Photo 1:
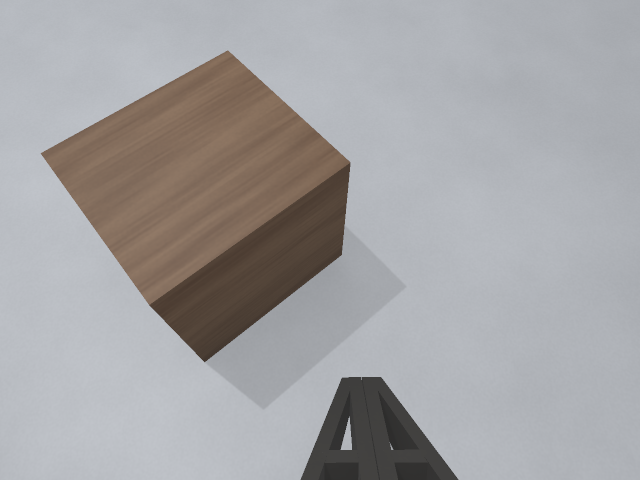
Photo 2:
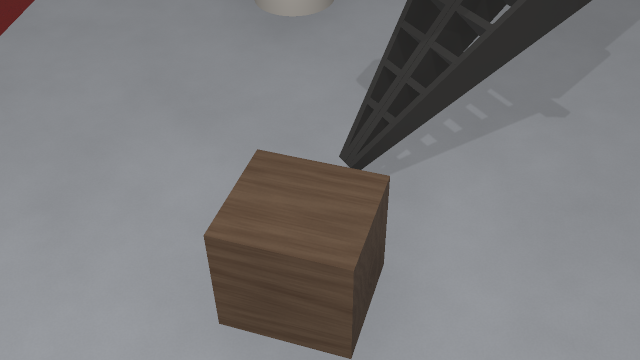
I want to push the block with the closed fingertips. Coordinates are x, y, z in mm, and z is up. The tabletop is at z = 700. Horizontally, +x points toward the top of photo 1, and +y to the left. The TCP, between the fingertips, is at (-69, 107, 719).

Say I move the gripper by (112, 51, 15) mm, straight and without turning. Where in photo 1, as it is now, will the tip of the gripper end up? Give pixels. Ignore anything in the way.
(195, 23)

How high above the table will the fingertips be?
33 mm

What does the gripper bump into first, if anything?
The block

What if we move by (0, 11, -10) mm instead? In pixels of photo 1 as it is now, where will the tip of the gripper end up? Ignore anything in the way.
(314, 393)

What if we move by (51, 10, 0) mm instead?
(318, 207)

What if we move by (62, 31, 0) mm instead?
(252, 177)
